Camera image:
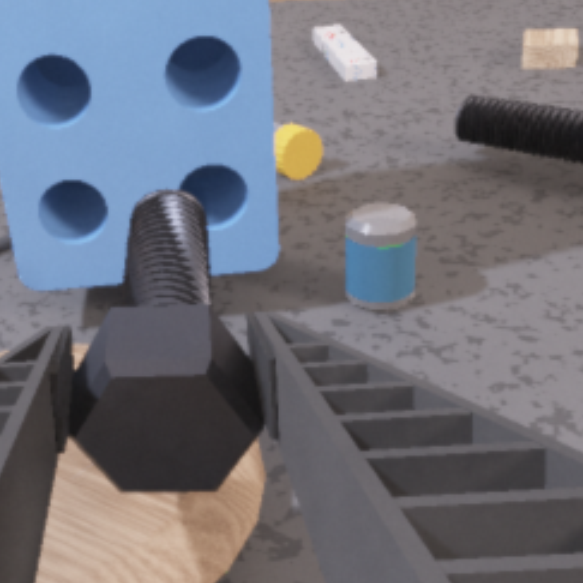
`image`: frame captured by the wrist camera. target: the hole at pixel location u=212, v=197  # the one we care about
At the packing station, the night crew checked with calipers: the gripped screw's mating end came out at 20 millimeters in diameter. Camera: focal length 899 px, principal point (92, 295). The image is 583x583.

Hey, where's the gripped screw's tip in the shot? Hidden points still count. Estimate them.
(168, 222)
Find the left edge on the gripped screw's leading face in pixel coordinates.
(132, 226)
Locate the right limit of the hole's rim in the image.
(248, 193)
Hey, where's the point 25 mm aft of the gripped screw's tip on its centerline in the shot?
(167, 274)
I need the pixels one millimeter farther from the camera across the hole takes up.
3.1
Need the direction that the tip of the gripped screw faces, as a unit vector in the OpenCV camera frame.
[0.08, -0.54, 0.84]
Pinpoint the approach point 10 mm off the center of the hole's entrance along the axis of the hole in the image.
(214, 211)
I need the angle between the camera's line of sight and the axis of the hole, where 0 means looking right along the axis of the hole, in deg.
23.0
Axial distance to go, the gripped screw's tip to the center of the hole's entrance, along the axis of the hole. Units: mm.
40.8 mm
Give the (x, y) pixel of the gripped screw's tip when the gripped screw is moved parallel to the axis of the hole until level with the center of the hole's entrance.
(165, 164)
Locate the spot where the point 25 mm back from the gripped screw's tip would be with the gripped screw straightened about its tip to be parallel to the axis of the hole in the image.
(170, 268)
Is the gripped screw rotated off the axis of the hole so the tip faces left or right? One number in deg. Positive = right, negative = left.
2.2
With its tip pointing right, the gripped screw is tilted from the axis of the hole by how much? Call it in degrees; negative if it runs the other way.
2.2
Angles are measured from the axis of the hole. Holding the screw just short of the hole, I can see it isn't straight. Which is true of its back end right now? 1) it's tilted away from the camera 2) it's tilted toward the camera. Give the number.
1
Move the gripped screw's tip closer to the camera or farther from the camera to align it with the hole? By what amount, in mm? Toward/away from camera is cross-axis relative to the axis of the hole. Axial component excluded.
12.1 mm farther
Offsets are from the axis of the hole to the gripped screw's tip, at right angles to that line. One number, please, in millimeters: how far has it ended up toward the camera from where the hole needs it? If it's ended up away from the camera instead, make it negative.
+12.1 mm
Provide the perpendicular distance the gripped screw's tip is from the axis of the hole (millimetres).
17.4
